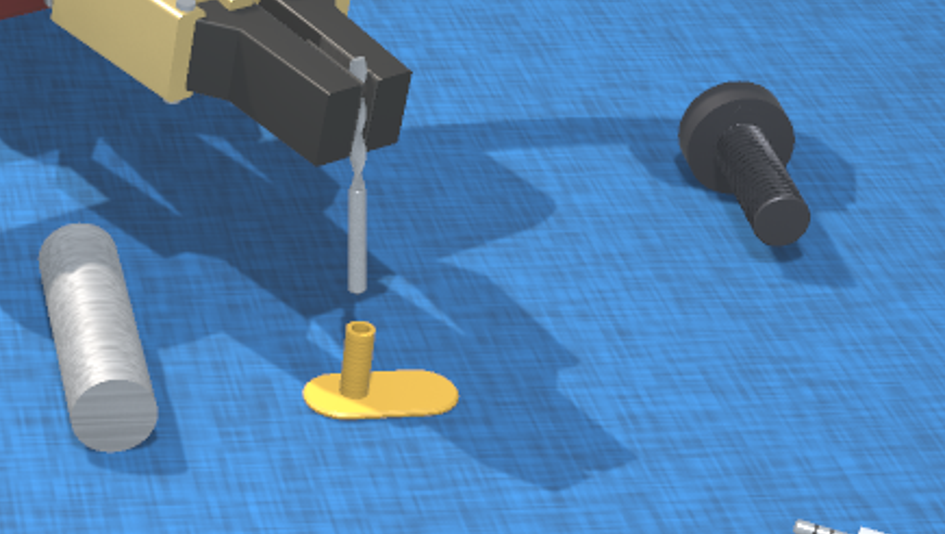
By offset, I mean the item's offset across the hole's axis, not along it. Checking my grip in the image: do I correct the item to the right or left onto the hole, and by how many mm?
Right, 1.9 mm
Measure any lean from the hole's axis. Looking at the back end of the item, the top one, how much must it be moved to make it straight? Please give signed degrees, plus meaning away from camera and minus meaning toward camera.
-6°
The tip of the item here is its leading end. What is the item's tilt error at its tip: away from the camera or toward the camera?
The tip is off by 6° toward the camera.
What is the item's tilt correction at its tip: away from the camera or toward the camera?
The tip needs 6° away from the camera.
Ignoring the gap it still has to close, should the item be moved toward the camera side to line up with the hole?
Yes
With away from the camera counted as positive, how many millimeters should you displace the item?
-3.3 mm
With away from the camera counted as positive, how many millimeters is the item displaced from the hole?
3.3 mm
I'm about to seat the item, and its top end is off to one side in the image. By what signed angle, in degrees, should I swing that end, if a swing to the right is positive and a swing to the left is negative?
6°
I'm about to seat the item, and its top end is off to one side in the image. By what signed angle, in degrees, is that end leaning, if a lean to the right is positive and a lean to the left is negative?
-6°
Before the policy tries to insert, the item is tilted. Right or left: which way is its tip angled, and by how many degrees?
Right, 6 degrees
